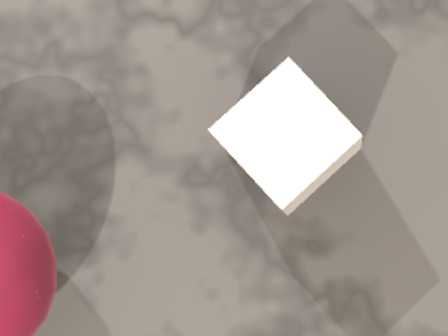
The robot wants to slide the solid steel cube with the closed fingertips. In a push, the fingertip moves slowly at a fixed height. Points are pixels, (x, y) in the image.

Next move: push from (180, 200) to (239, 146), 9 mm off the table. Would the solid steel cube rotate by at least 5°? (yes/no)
yes
